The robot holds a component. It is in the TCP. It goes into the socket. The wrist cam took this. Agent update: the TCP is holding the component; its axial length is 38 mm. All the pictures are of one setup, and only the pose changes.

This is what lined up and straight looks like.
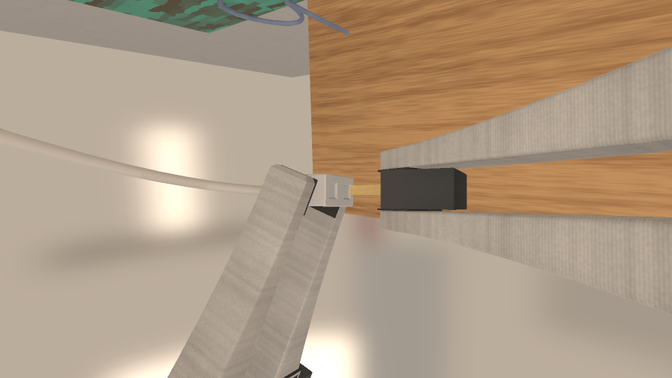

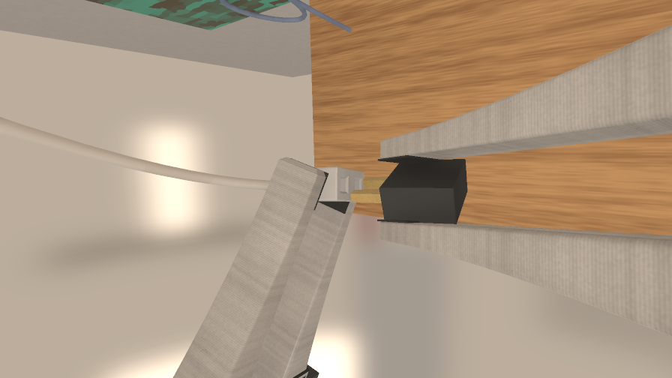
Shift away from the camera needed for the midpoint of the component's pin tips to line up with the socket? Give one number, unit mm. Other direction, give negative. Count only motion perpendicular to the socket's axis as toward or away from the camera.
-2.7
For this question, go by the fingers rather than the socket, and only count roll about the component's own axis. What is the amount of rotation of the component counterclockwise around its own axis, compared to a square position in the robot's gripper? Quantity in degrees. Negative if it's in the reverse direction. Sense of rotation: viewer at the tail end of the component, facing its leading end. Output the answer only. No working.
28
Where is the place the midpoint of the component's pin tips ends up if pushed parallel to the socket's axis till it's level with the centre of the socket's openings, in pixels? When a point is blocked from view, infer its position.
(354, 189)

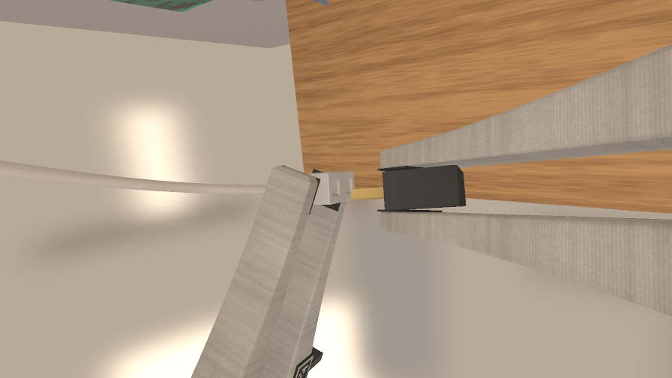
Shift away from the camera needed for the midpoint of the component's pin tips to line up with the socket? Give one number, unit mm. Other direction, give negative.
3.8
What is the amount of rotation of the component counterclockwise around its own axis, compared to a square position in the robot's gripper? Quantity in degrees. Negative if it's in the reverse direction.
0
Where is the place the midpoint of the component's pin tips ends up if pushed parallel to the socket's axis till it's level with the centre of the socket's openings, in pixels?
(338, 195)

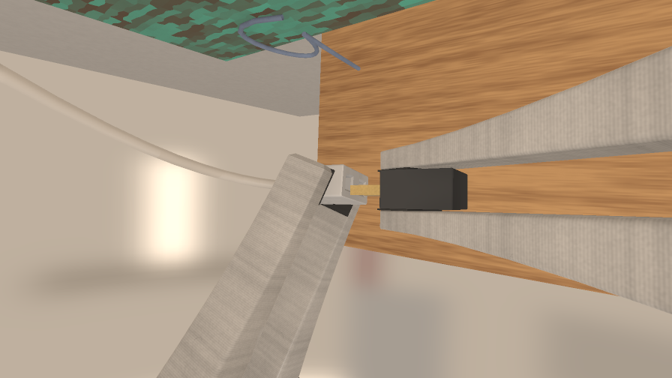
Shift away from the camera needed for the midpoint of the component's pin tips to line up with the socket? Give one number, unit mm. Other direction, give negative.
2.1
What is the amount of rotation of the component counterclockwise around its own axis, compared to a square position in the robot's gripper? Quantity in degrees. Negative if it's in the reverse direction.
0
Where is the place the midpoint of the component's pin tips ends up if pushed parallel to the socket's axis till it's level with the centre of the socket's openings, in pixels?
(353, 190)

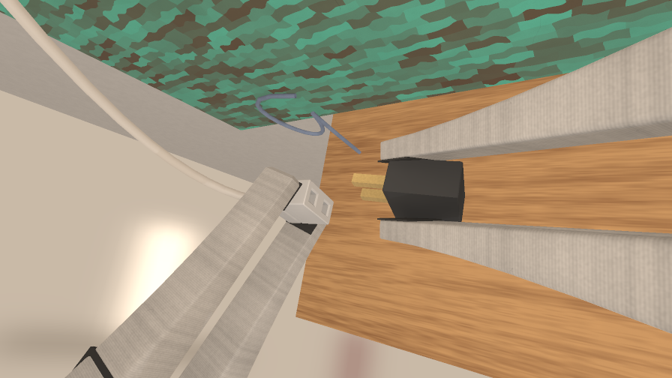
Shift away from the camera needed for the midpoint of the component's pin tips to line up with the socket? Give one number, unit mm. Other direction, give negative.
14.9
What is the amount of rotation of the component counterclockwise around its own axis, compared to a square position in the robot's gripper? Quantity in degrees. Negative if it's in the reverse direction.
-25
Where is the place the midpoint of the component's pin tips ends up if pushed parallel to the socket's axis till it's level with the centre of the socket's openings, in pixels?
(301, 187)

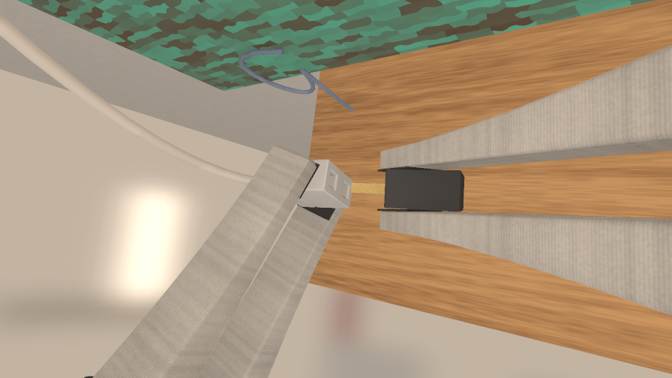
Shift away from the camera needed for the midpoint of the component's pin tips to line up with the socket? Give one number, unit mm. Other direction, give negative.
-2.1
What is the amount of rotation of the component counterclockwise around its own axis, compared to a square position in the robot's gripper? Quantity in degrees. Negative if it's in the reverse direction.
0
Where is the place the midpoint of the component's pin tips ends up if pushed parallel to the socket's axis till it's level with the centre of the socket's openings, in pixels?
(342, 188)
